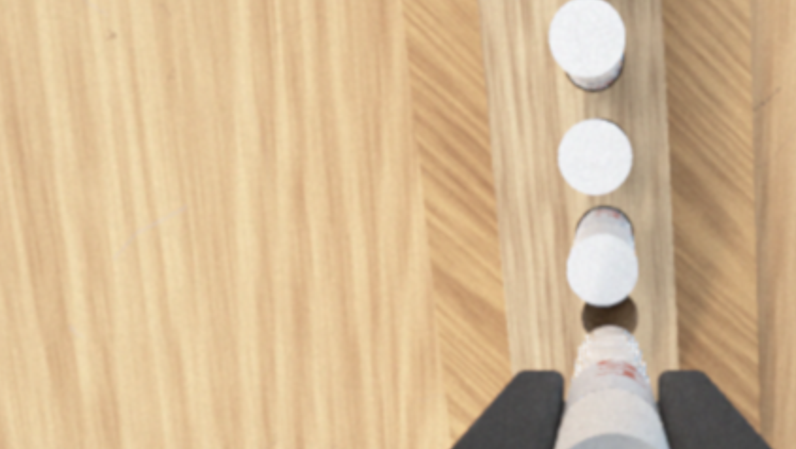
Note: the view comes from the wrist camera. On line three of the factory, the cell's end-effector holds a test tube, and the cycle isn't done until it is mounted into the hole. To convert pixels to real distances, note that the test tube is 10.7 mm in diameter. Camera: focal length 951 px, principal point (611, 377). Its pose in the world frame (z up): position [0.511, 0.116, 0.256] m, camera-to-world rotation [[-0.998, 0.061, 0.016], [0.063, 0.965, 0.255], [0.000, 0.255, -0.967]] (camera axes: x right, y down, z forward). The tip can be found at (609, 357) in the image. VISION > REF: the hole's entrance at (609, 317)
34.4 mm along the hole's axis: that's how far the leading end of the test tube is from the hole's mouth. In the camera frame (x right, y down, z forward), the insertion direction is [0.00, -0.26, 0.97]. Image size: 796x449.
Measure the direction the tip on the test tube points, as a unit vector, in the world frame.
[0.01, 0.11, -0.99]
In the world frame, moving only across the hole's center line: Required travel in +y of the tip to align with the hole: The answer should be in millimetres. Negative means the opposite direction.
0
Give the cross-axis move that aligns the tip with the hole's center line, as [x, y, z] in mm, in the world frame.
[0.0, -0.2, 0.0]
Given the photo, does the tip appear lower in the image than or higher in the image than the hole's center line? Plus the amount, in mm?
0 mm
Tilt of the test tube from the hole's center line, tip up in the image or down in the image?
down
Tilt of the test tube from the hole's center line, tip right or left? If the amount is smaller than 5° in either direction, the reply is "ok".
ok
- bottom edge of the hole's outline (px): (609, 345)
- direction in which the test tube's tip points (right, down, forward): [0.00, -0.15, 0.99]
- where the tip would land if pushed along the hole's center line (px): (609, 317)
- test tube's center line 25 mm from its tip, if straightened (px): (609, 398)
